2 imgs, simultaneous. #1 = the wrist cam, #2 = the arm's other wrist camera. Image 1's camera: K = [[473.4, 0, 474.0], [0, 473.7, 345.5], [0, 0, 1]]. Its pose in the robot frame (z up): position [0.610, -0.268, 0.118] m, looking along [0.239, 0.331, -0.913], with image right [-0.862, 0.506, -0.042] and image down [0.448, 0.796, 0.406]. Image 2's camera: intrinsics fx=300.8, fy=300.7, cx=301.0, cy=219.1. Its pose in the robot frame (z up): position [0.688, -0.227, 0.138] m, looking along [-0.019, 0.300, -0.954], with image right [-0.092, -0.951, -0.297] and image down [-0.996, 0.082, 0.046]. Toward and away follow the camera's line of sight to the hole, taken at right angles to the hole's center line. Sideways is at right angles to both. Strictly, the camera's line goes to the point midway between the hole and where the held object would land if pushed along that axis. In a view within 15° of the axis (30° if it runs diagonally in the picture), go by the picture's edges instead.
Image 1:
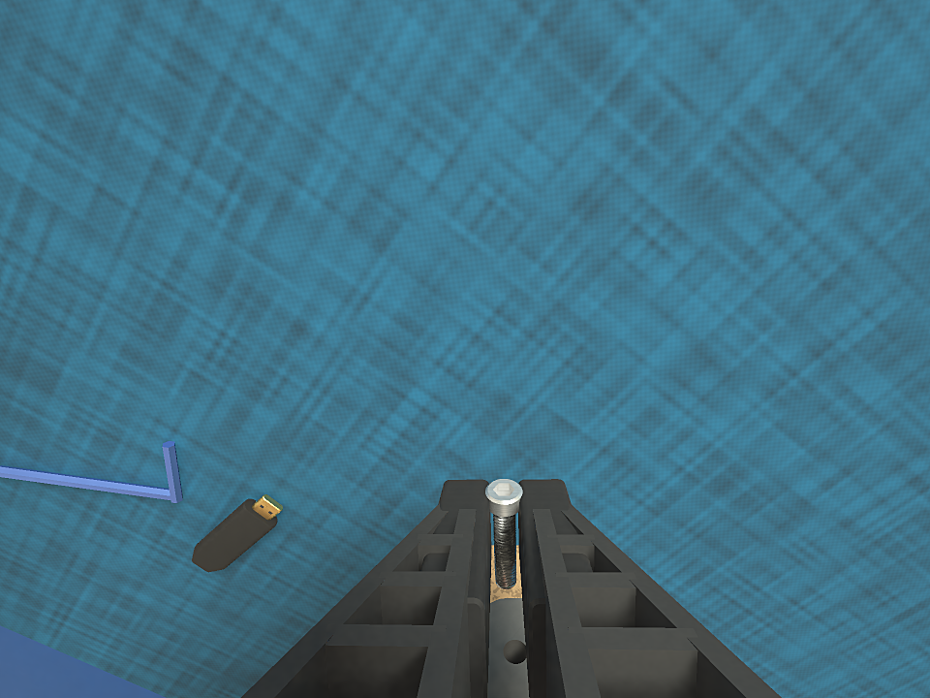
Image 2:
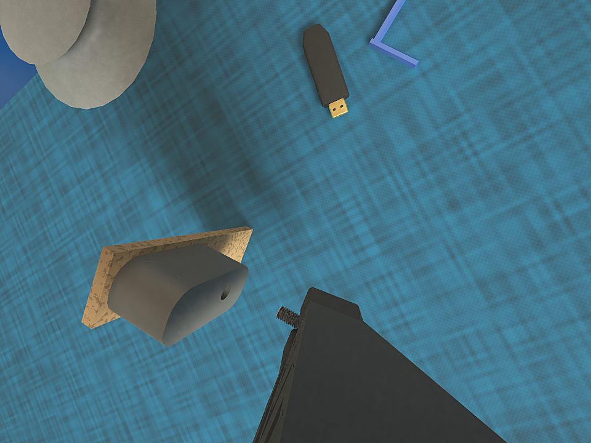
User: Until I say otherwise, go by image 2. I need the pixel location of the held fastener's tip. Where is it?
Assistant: (279, 311)

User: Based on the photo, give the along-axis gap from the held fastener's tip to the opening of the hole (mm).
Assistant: 20.2 mm

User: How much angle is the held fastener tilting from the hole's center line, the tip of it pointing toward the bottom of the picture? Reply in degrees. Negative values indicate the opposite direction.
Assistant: 0

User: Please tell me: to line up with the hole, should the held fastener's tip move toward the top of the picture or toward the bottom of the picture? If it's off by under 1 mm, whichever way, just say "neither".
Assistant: down

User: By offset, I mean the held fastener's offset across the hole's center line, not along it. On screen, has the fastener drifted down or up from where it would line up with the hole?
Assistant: Up

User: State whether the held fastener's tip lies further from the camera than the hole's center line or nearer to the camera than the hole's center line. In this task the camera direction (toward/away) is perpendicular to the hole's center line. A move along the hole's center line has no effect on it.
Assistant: further

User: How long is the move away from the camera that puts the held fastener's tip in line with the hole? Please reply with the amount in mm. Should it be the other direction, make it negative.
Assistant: -1.8

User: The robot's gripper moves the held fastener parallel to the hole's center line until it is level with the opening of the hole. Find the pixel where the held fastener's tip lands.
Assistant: (232, 285)

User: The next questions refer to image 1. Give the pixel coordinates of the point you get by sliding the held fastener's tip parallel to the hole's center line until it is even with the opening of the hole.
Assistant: (507, 639)

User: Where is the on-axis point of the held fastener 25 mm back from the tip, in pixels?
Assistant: (504, 495)

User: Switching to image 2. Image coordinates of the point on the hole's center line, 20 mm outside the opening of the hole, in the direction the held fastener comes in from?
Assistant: (273, 319)

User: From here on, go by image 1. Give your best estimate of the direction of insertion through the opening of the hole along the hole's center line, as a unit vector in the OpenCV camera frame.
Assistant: [0.04, 0.91, 0.40]

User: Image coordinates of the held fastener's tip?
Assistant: (505, 580)

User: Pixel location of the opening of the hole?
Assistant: (515, 651)

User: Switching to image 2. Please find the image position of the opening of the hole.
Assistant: (226, 292)

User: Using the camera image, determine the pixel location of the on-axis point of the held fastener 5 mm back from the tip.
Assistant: (291, 318)
